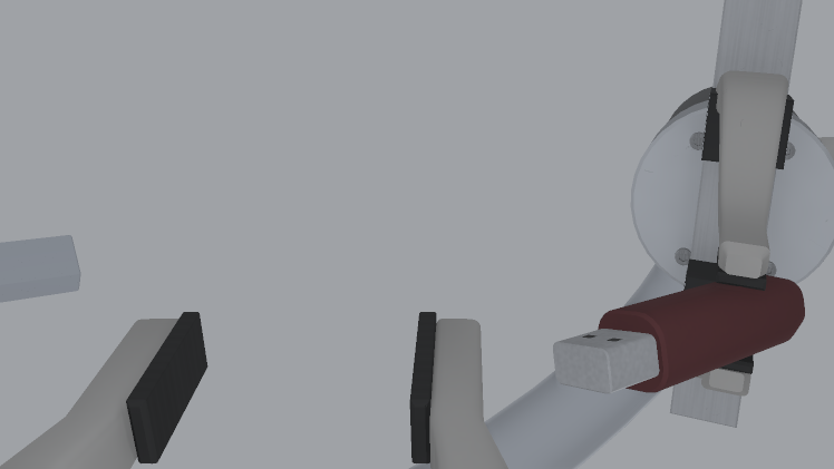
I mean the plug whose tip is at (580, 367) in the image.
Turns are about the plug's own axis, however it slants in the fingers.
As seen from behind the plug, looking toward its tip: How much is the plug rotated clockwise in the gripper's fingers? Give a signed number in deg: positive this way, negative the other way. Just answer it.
16.7

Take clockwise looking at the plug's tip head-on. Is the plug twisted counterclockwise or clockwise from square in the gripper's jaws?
counterclockwise
